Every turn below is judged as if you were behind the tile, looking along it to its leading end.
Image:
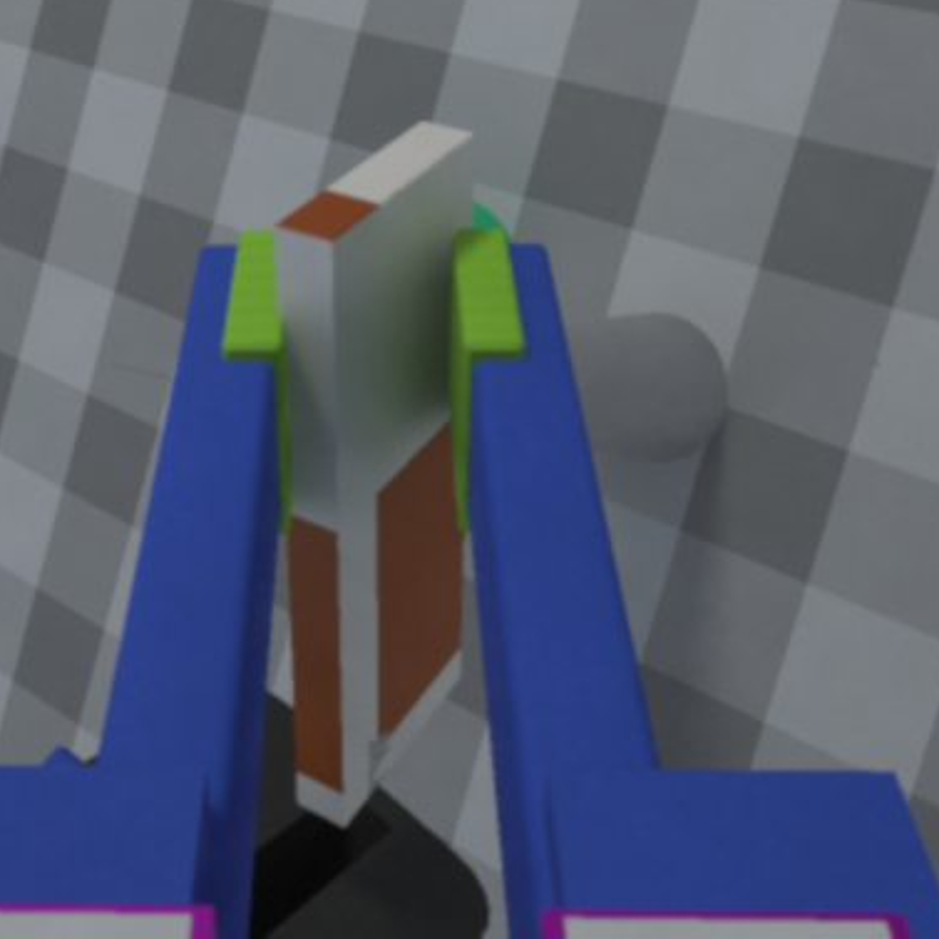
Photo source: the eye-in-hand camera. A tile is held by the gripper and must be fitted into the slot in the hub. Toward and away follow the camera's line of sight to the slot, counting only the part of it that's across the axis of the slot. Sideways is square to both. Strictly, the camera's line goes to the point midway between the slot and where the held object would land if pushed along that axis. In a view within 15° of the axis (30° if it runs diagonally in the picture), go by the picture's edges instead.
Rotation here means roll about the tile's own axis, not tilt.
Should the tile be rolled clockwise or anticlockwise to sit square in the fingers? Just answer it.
Anticlockwise

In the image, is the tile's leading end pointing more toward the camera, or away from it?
Away

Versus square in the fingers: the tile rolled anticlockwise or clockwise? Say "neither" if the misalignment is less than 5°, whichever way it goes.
Clockwise
